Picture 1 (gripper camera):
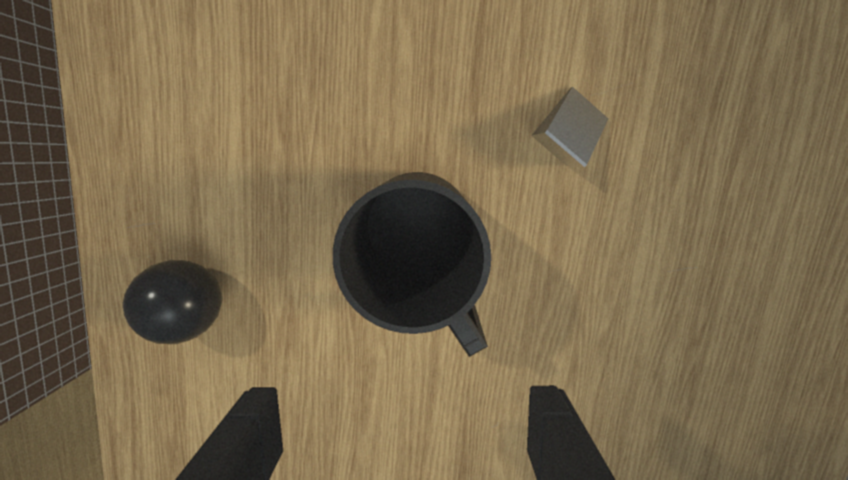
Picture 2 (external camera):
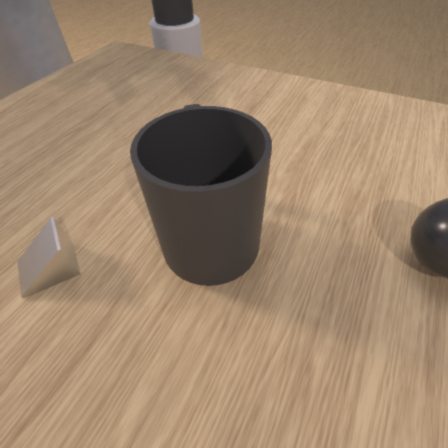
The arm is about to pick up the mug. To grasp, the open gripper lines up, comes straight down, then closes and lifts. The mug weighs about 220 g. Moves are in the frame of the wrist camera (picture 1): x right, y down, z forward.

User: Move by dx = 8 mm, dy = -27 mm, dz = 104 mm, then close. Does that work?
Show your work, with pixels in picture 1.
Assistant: Open fingertips: (355, 299) and (495, 298)
Their height above the table: 46 mm
Way in: clear.
The fingers overlap it by 48 mm from their tips.
Width at the pads: 66 mm
Once gripped, the pads press on it head-on.
Weight: about 220 g
Center of mass: (420, 245), 30 mm horizontally from the middle of where it's gripped
The pads can hold that.
Answer: Yes
